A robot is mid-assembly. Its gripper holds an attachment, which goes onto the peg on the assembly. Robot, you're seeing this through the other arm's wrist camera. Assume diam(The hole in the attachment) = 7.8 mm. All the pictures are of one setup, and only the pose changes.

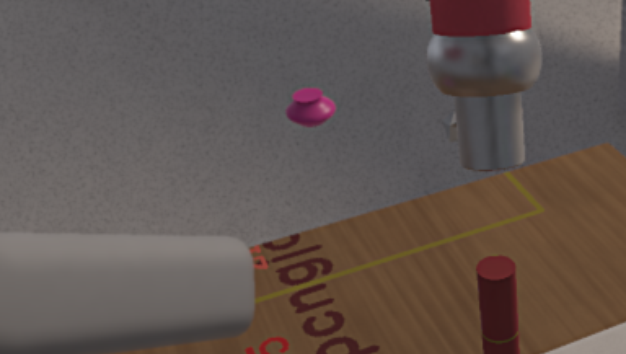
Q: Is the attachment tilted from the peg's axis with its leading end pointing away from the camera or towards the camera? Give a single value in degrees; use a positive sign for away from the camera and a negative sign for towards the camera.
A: -17
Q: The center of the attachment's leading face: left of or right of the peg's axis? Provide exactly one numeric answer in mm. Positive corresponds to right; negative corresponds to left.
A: 0.6
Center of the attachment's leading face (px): [492, 162]
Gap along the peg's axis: 21.5 mm

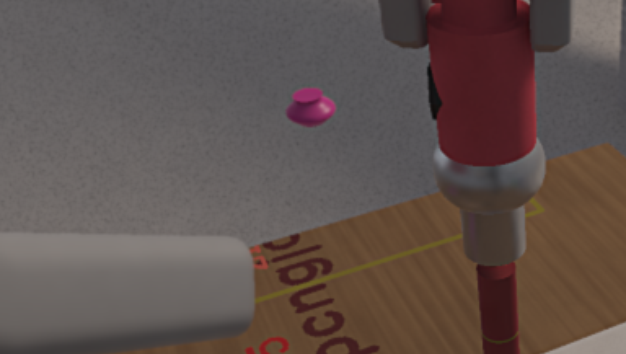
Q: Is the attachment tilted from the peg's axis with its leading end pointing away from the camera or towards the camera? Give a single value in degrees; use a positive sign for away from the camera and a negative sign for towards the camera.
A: 0
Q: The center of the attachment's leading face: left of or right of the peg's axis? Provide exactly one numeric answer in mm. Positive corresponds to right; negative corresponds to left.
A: 0.0
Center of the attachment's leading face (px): [494, 248]
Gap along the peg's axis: 4.6 mm

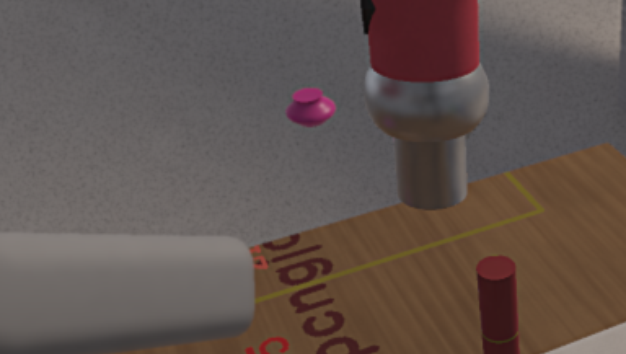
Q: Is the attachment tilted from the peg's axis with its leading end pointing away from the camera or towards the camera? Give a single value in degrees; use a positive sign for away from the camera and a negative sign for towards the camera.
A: -5
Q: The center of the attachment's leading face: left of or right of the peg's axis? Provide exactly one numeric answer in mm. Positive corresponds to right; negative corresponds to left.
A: -10.2
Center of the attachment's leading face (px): [432, 194]
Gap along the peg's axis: 21.7 mm
